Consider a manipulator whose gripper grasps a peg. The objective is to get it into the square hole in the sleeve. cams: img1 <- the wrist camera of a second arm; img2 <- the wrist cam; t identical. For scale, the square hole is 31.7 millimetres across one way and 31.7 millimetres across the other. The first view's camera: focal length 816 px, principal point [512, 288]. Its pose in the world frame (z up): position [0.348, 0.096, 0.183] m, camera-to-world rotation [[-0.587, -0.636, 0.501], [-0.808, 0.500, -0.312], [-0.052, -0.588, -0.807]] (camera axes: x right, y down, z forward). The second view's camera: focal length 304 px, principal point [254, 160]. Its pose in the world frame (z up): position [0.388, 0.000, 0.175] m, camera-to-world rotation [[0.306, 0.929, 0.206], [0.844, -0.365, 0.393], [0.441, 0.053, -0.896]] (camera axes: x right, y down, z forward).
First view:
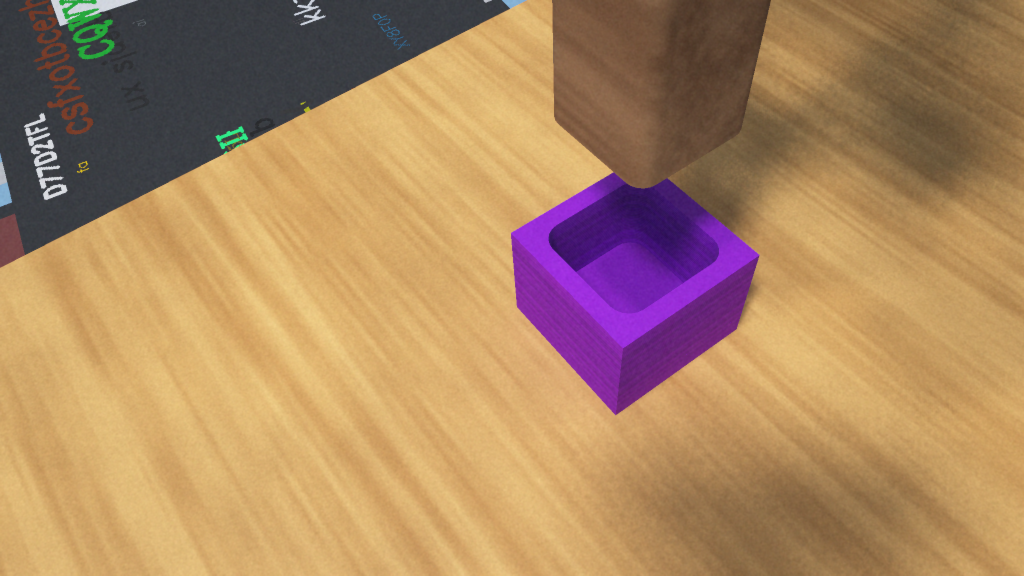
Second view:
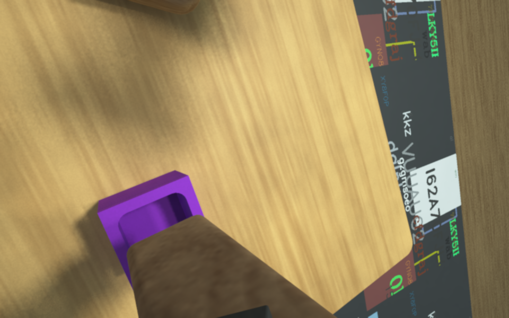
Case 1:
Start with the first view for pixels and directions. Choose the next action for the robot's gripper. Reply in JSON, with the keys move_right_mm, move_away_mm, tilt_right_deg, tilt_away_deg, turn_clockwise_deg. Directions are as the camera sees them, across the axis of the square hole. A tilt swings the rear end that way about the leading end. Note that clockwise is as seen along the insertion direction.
{"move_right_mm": -0.1, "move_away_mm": -0.7, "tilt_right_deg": 0, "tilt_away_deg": 0, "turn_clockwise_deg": 0}
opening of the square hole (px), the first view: [632, 243]
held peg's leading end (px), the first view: [646, 120]
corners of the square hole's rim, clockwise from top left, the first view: [539, 235], [639, 175], [729, 252], [625, 321]
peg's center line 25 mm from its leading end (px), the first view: [657, 12]
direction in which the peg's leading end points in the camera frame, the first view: [0.05, 0.59, 0.81]
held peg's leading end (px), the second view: [180, 264]
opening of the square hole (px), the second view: [162, 233]
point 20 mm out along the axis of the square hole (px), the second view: [171, 247]
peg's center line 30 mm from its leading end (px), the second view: [205, 306]
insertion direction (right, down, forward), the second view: [-0.44, -0.05, 0.90]
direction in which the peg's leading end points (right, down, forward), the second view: [-0.44, -0.06, 0.90]
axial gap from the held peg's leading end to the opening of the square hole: 38.2 mm
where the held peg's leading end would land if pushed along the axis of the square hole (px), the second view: [161, 235]
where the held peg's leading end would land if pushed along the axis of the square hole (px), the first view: [633, 241]
